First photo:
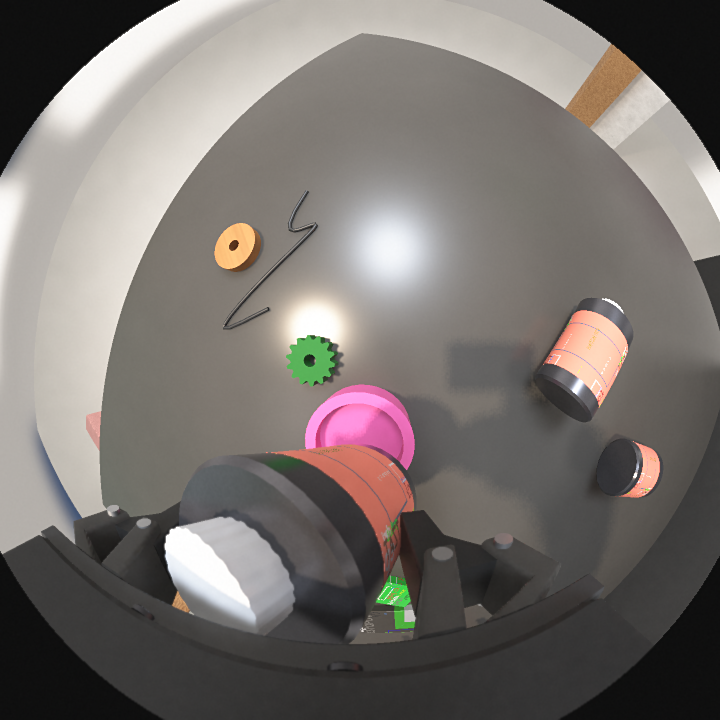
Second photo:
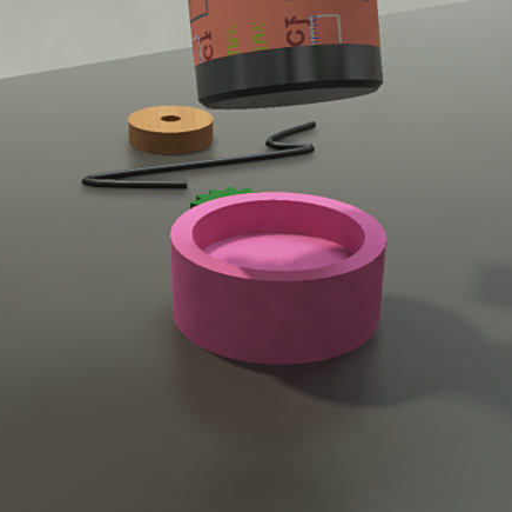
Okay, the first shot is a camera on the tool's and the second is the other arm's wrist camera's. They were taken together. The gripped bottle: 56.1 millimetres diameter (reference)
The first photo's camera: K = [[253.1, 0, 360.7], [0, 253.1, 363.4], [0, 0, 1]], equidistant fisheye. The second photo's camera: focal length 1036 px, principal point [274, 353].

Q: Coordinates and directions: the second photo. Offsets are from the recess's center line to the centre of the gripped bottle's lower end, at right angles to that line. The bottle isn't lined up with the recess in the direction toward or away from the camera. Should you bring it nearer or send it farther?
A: Farther
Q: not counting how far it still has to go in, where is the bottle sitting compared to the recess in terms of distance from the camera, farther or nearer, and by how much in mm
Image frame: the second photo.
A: nearer, 9.1 mm
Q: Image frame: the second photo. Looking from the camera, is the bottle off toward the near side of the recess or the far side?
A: Near side
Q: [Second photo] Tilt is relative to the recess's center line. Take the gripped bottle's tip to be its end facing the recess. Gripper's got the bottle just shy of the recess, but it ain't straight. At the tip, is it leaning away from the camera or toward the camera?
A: Toward
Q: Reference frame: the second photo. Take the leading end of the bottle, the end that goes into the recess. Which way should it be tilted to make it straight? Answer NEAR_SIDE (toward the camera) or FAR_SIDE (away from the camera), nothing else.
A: FAR_SIDE
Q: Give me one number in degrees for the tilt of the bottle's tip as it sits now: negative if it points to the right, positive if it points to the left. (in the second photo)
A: -7°
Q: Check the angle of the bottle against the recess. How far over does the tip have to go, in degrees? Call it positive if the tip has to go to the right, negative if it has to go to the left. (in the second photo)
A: -7°
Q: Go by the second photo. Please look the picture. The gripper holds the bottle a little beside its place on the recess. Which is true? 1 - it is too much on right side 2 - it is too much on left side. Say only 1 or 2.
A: 1
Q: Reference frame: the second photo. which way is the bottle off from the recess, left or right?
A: right
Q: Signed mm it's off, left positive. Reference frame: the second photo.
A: -2.8 mm
